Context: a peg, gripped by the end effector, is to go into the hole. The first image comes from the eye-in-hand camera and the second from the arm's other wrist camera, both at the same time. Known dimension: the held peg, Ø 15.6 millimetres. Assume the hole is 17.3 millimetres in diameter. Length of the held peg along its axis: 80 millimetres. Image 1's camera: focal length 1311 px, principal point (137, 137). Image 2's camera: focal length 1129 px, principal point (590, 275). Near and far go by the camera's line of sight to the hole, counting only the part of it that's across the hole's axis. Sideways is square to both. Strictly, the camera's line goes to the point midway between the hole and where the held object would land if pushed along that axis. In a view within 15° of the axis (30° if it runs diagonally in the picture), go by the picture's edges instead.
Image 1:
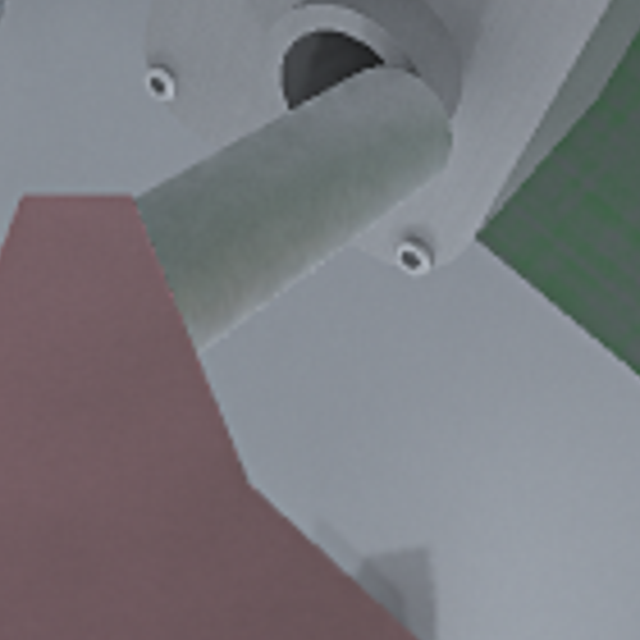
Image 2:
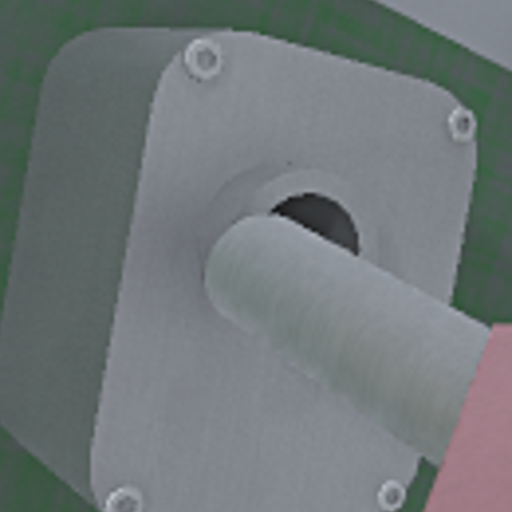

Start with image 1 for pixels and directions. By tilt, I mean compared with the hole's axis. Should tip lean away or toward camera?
toward
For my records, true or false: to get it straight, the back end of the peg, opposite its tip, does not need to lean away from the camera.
False
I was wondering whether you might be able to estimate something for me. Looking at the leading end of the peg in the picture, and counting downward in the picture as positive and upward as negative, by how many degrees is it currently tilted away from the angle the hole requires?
+6°
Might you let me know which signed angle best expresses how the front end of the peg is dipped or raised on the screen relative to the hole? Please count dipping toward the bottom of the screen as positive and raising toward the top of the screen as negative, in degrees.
+6°
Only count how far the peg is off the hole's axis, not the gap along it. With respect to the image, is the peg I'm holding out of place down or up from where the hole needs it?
down
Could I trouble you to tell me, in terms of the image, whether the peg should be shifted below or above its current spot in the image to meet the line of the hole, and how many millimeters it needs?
Above, 7.6 mm
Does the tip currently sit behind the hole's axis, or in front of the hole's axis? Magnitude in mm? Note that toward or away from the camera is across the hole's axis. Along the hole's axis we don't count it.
in front, 5.2 mm
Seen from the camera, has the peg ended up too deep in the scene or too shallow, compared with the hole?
Too shallow
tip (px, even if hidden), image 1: (396, 126)
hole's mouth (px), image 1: (339, 93)
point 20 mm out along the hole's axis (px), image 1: (251, 168)
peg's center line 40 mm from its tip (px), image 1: (202, 251)
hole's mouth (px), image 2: (306, 253)
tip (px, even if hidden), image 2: (254, 266)
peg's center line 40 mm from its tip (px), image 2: (430, 375)
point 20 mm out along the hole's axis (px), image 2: (384, 277)
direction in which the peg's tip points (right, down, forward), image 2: [-0.69, -0.31, 0.66]
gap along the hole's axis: 2.3 mm
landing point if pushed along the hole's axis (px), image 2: (246, 263)
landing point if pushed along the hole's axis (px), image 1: (405, 117)
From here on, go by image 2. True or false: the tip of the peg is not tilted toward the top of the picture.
False
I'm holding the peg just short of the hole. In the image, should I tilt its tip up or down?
Down
